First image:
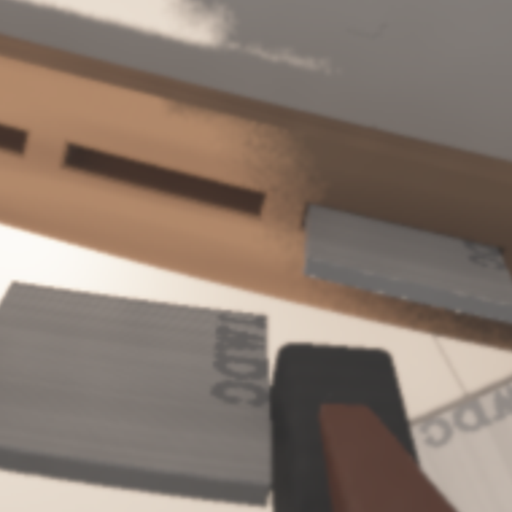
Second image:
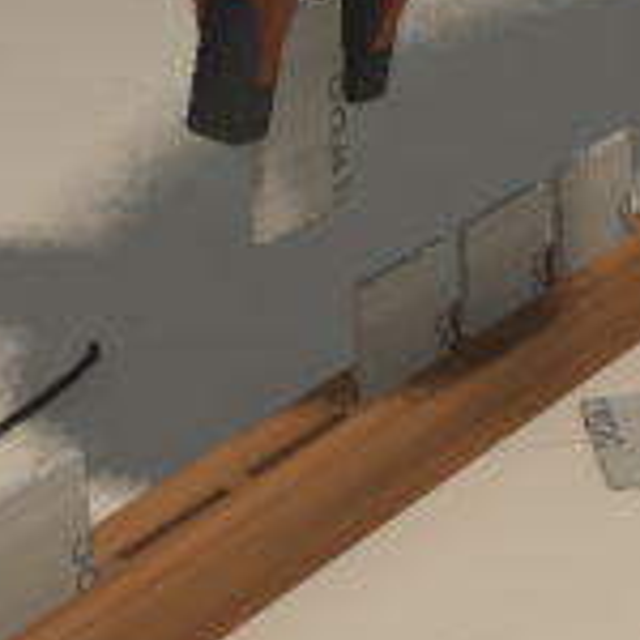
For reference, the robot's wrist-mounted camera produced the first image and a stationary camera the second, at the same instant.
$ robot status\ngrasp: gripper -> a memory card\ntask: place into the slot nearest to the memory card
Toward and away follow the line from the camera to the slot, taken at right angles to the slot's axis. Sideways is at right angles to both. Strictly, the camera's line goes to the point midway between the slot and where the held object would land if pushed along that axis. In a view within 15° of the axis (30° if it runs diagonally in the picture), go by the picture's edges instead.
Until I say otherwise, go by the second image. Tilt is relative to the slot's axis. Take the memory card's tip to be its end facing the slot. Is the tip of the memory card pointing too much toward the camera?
Yes
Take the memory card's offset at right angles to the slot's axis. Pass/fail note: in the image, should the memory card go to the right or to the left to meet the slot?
To the left
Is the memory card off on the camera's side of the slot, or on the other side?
the other side
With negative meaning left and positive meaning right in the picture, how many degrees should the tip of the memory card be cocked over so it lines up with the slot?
2°
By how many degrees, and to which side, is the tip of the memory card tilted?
2° to the left
